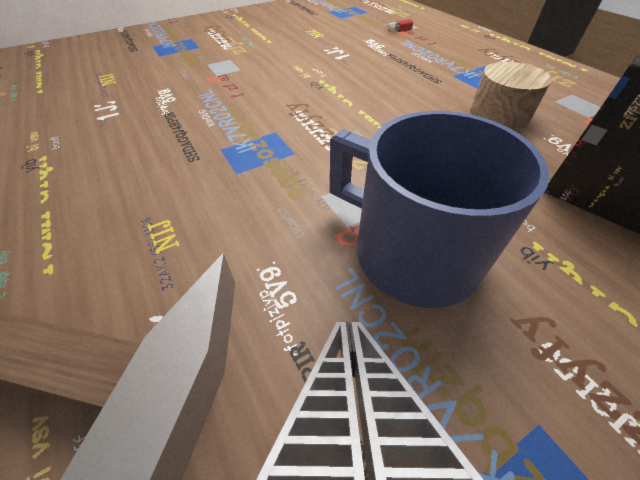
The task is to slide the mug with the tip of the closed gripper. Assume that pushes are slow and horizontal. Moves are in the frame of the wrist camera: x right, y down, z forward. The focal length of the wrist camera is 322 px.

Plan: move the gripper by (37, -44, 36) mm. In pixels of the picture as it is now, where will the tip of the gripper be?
(410, 234)

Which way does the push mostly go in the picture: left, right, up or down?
up

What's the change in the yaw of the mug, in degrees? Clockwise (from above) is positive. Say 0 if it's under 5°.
0
